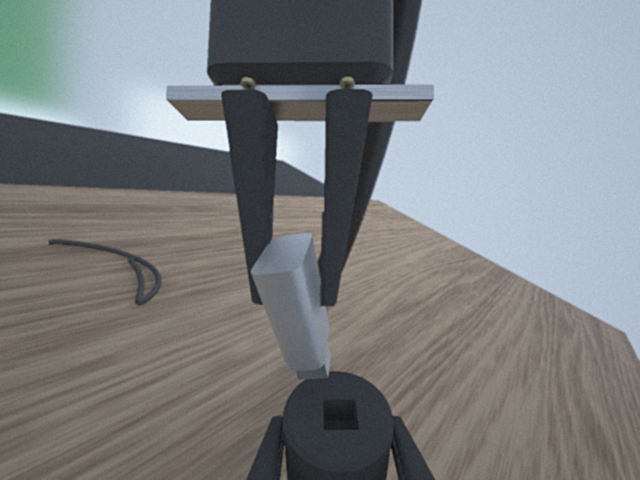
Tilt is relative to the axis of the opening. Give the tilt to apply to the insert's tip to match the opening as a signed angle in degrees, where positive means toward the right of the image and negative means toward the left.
-11°
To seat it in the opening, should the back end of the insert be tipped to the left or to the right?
right
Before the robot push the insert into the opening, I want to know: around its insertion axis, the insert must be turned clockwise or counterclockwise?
Counterclockwise
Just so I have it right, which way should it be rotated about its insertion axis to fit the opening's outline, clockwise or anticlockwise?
Anticlockwise
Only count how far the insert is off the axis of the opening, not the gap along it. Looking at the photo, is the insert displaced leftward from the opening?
Yes
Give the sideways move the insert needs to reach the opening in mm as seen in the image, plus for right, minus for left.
+9.4 mm
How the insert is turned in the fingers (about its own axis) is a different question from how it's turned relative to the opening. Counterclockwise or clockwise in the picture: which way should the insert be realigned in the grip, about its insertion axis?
counterclockwise
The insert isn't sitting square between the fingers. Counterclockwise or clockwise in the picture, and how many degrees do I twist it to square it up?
Counterclockwise, 4°
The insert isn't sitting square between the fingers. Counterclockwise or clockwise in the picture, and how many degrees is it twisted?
Clockwise, 4°
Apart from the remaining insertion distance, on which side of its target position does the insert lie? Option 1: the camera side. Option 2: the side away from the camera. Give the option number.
2
